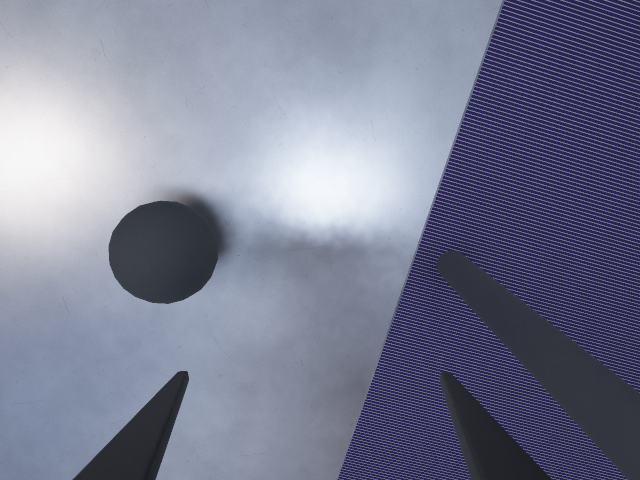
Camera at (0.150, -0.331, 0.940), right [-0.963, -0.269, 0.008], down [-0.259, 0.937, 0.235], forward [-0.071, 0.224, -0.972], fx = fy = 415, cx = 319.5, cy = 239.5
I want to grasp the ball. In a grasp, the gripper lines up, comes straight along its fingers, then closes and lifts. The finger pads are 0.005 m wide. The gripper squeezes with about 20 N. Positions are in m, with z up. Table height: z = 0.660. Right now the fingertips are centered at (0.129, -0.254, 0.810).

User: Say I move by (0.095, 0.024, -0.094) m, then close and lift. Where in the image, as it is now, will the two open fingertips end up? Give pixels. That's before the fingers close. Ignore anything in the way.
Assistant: (64, 281) and (220, 282)

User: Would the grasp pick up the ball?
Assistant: No.
